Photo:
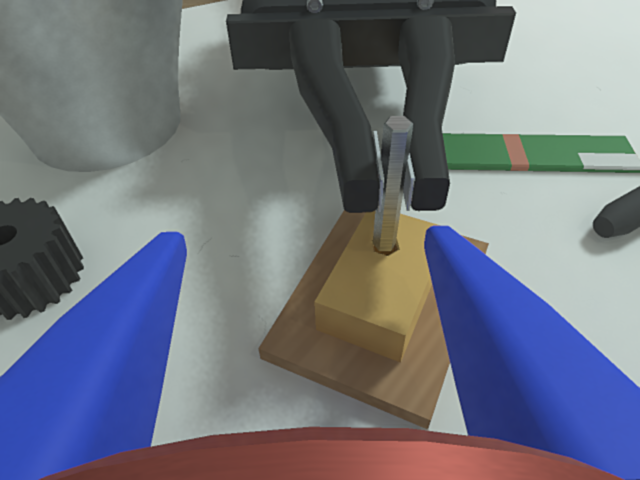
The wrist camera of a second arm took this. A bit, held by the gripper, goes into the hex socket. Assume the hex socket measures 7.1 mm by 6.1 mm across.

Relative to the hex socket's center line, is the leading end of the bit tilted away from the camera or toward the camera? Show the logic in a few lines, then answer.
Leading end at [384, 243]
30 mm back along its center line: [394, 156]
If it were straight, that would be at [393, 153]
The difference has a component of 3.4 px toward the camera
At about 2.8 px/mm, that's 3.4 / 2.8 = 1.2 mm
Its back end leans asin(1.2 / 30) = 2° that way, so its leading end points away from the camera
Final answer: away
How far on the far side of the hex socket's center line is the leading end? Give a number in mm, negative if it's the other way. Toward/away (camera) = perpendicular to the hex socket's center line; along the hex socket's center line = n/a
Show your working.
Leading end at [384, 243], hex socket at [385, 245]
Gap along the axis ≈ 1.1 mm
Pushed straight in, it lands at [383, 246]
Its miss has a component of 1.9 px toward the camera
Scale that way ≈ 2.76 px/mm
Offset = 1.9 / 2.76 = 0.7 mm
Final answer: -0.7
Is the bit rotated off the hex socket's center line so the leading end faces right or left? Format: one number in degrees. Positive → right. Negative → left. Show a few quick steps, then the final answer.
Leading end at [384, 243]
30 mm back along its center line: [394, 156]
If it were straight, that would be at [393, 153]
The difference has a component of 1.4 px right
At about 4.55 px/mm, that's 1.4 / 4.55 = 0.3 mm
Its back end leans asin(0.3 / 30) = 1° that way, so its leading end points left
Final answer: -1
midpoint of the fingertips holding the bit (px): [395, 195]
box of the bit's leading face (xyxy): [373, 236, 395, 251]
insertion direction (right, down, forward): [0.02, 0.68, 0.73]
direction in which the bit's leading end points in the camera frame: [0.02, 0.65, 0.76]
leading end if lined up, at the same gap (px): [385, 242]
